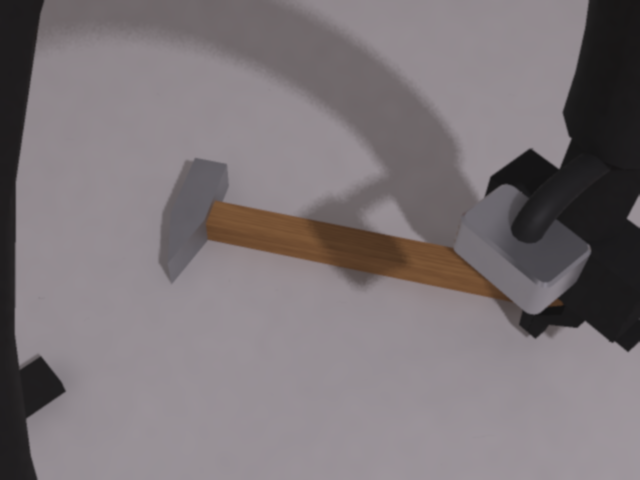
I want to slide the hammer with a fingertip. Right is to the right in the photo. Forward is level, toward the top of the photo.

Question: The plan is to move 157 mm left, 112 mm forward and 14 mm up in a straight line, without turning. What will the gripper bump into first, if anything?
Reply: The hammer
